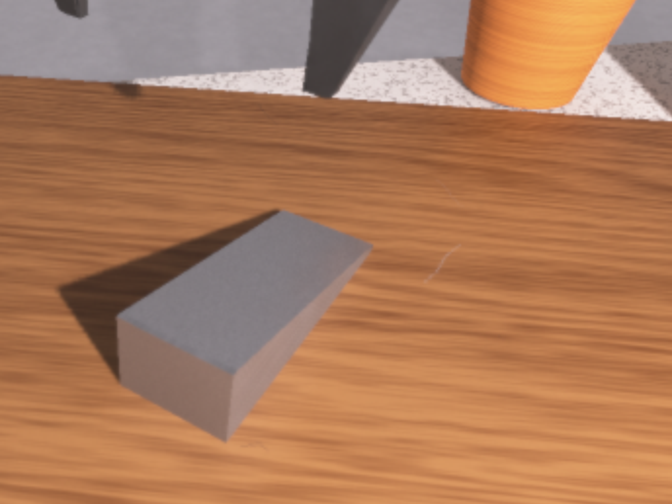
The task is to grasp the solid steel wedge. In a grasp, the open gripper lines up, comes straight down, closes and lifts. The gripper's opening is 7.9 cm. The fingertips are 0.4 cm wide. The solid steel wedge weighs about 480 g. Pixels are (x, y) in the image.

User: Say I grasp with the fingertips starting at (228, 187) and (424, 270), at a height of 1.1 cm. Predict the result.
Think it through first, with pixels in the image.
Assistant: Way in: clear.
Between the pads: nothing. They close 0.4 cm short of it.
Answer: The fingers miss it, and close on air.
